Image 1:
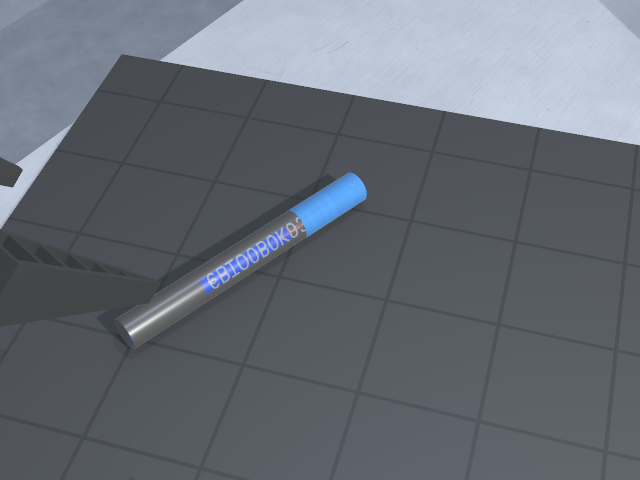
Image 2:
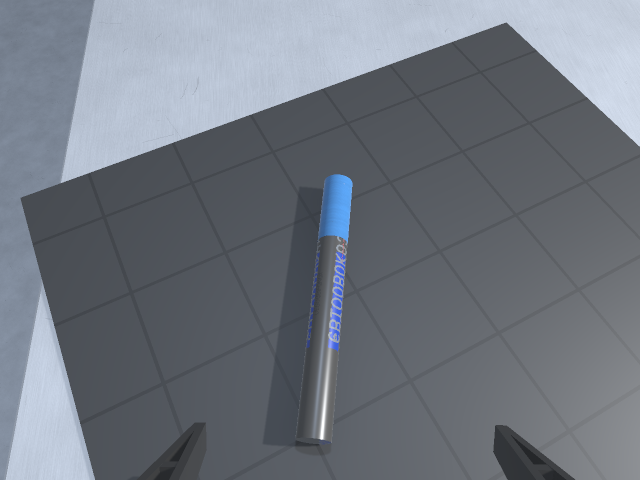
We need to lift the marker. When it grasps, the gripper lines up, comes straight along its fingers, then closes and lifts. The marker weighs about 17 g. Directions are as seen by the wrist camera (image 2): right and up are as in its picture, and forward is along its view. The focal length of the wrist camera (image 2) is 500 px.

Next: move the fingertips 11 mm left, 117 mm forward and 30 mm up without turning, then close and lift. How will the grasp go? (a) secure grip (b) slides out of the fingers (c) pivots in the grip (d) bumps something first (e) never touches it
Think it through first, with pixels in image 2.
Open fingertips: (236, 288) and (393, 289)
Their height above the table: 7 mm
Way in: clear.
The fingers overlap it by 15 mm from their tips.
Width at the pads: 16 mm
Once gripped, the pads press on it head-on.
Weight: about 17 g
Center of mass: (327, 293)
The pads can hold that.
Answer: a

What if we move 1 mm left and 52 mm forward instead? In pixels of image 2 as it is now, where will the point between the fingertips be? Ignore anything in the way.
(340, 383)

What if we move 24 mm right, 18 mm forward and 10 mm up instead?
(424, 383)

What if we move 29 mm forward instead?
(345, 403)

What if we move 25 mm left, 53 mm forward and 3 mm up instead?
(278, 374)

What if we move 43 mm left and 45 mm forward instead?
(226, 389)

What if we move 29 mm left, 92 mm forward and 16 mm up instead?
(276, 323)

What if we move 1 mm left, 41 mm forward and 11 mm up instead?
(341, 361)
